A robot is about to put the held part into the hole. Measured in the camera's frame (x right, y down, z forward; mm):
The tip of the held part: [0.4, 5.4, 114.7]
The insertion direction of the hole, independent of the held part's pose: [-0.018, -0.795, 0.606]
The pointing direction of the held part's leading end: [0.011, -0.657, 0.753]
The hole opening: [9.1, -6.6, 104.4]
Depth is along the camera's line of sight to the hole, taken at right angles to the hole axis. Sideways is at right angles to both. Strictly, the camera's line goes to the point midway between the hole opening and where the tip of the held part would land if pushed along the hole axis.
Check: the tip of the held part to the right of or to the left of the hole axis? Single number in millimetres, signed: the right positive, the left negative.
-9.9
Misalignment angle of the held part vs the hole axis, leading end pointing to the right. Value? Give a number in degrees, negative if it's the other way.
1
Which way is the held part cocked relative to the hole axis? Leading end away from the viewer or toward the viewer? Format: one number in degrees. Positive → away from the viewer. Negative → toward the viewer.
12
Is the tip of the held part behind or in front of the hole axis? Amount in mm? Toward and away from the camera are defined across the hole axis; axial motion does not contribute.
Behind, 14.8 mm
